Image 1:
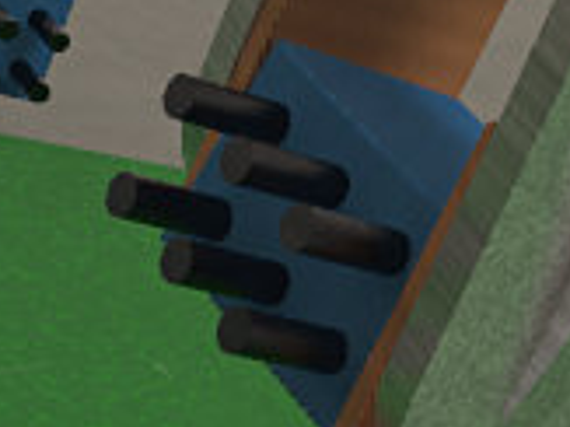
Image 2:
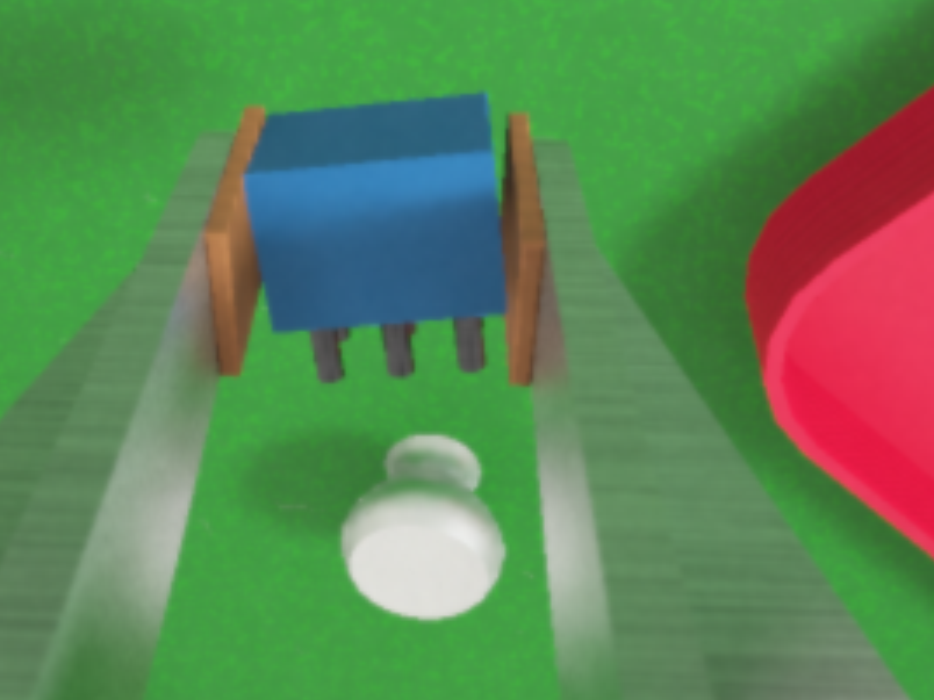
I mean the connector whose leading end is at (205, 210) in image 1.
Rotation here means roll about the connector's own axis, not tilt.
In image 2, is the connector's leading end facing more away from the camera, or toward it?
Away
